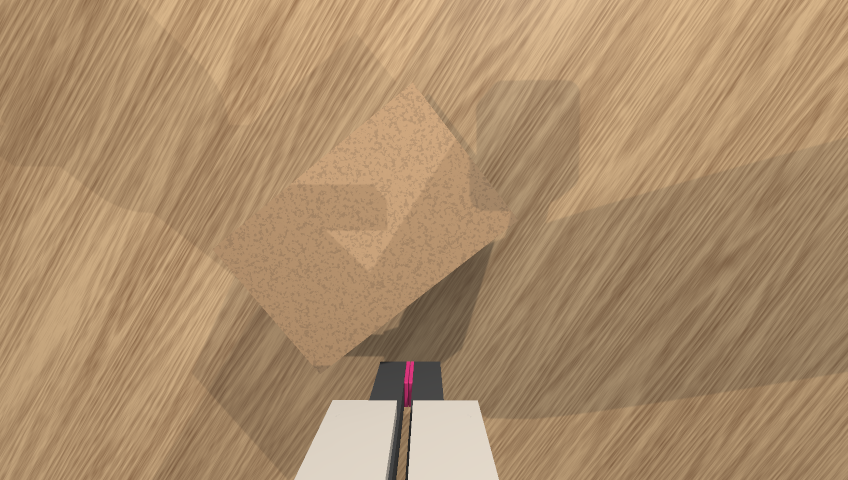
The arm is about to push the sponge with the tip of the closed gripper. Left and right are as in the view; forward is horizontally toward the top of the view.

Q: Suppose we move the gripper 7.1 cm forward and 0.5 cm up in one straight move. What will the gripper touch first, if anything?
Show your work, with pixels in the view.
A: Path of the gripper's tip: [410, 372] to [408, 217]
Height above the table: 1.4 cm to 1.9 cm
After 2.1 cm, a finger hits the sponge at [375, 329].
Answer: The sponge

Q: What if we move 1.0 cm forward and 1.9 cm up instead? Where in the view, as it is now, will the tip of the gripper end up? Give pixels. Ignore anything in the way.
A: [408, 371]
